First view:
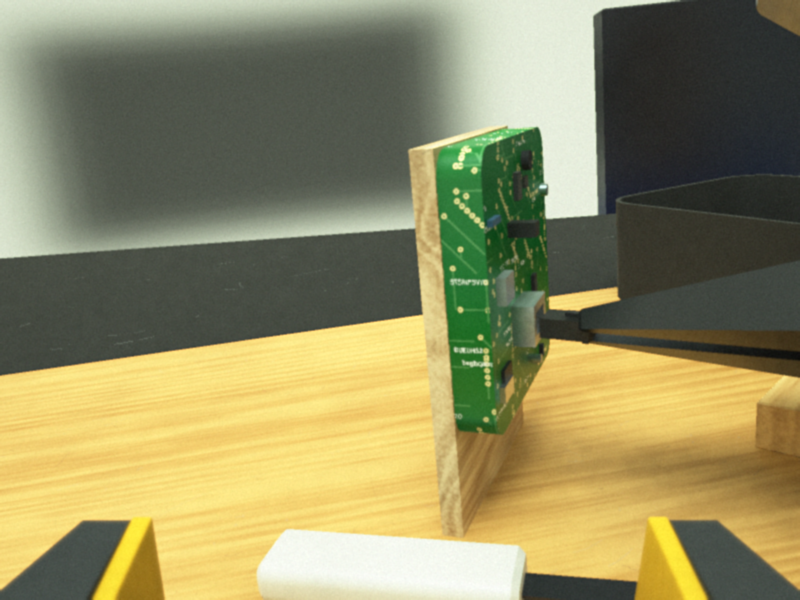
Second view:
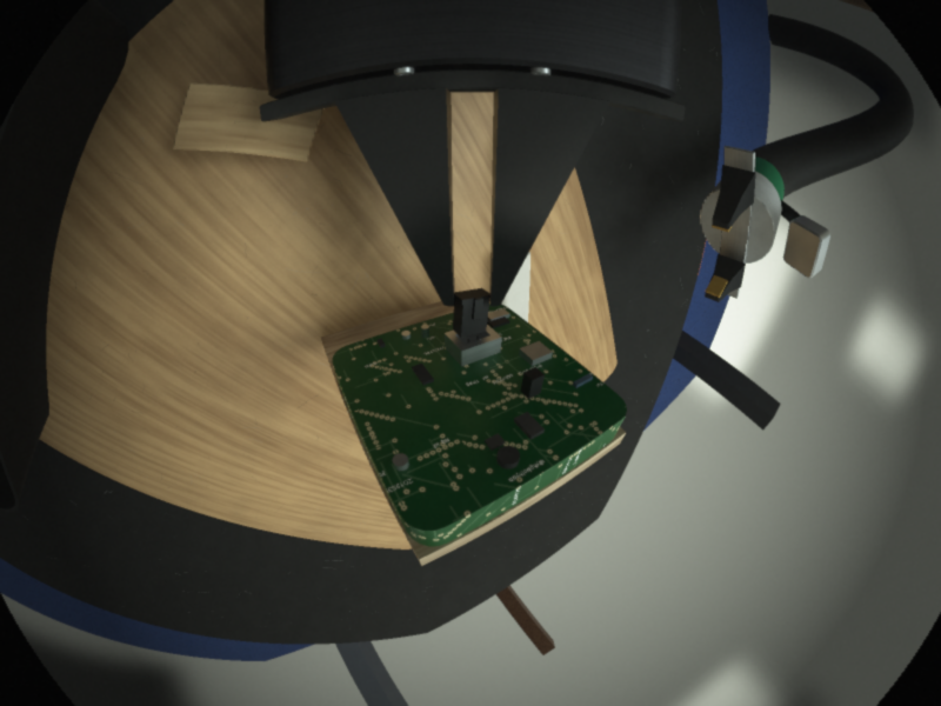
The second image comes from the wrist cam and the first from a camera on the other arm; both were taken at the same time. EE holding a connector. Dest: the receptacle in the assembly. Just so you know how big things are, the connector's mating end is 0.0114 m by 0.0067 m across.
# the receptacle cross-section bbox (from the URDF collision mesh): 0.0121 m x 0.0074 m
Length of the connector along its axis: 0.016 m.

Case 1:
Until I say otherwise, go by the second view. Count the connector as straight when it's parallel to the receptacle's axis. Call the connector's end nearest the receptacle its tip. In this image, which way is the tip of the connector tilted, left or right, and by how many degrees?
Left, 2.8 degrees

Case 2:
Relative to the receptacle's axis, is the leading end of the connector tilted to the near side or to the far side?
near side

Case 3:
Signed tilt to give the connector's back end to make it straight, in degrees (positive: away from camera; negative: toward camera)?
-4.6°

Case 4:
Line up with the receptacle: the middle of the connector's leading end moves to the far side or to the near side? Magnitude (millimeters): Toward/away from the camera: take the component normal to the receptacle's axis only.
near side, 1 mm

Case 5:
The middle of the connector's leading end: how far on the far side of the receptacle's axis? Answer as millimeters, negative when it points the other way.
1

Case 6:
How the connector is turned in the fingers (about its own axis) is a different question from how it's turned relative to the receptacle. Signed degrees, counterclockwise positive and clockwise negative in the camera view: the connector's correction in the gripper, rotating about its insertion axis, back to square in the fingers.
-31.3°

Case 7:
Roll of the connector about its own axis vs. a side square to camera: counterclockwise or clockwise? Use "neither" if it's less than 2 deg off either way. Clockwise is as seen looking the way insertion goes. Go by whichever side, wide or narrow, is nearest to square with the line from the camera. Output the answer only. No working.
counterclockwise

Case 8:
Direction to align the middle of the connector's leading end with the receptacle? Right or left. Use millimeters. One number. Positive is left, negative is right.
-2
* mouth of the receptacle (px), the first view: (540, 318)
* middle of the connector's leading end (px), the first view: (544, 323)
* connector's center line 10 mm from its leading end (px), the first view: (574, 325)
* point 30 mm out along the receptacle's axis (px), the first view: (635, 320)
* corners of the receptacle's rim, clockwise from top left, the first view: (543, 302), (544, 323), (537, 335), (536, 313)
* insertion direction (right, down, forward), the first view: [-0.93, -0.01, 0.37]
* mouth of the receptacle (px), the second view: (473, 335)
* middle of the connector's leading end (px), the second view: (469, 331)
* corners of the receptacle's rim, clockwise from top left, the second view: (455, 334), (480, 326), (491, 335), (464, 344)
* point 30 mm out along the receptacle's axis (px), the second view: (475, 263)
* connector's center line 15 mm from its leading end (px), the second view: (472, 296)
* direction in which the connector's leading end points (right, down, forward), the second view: [-0.08, 0.82, 0.57]
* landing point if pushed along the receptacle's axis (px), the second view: (469, 333)
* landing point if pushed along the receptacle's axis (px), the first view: (540, 323)

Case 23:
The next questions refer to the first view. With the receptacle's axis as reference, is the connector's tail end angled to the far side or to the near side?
near side

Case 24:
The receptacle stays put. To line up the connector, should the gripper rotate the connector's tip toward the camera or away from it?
Rotate the tip 3.9° toward the camera.
